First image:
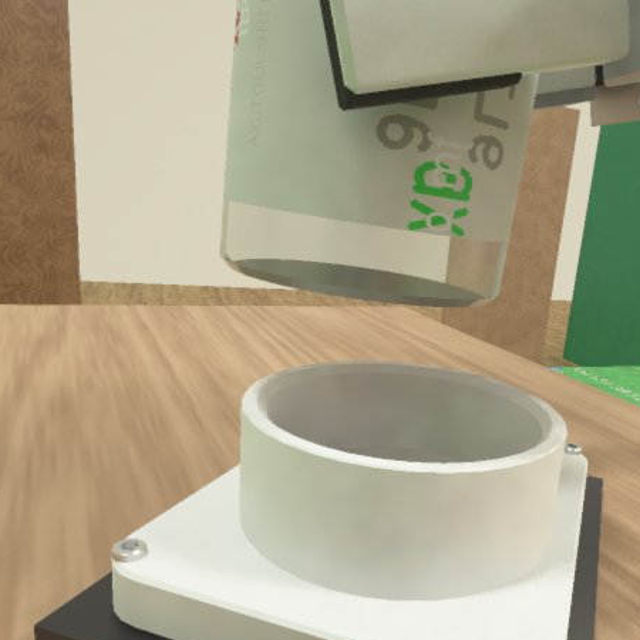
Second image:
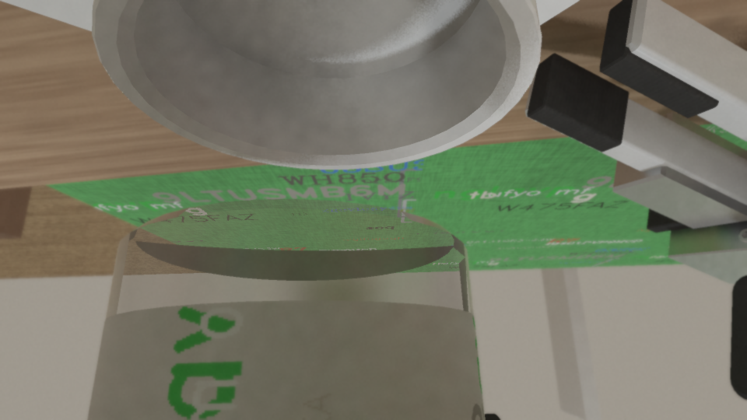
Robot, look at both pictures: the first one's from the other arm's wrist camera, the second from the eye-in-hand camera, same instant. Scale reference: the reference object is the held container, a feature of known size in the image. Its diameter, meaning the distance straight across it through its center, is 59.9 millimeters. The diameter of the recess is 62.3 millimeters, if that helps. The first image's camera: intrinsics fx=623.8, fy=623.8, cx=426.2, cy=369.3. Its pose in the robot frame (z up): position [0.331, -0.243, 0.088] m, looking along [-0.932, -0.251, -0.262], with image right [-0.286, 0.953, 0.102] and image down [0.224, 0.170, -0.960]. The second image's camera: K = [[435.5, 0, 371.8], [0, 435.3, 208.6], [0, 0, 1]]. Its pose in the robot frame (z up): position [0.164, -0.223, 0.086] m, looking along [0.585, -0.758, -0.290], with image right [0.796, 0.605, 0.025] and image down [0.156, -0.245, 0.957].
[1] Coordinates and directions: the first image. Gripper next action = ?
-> Swing the held container's rear end 3° to the left, pivoting on its leading end. Shift the held container 0.0123 m to the right and 0.0019 m toward the viewer. Then push it straight in.

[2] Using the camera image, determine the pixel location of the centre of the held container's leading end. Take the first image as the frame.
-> (362, 280)

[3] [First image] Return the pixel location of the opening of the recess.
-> (406, 402)

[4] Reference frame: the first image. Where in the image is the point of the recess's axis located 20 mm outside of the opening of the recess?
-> (415, 316)

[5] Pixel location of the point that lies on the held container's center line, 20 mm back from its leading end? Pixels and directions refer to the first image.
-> (373, 186)

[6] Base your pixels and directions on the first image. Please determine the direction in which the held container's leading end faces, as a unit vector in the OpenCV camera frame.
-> [-0.15, 0.96, 0.24]

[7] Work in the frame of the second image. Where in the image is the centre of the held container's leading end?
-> (302, 252)

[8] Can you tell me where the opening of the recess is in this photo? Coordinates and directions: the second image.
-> (328, 94)

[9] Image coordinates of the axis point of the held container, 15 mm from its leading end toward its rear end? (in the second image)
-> (300, 336)

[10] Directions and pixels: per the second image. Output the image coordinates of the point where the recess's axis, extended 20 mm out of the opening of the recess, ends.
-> (327, 200)

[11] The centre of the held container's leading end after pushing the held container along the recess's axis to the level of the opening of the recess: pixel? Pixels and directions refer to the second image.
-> (305, 124)

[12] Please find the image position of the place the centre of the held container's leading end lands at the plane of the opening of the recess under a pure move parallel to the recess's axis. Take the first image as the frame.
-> (353, 395)
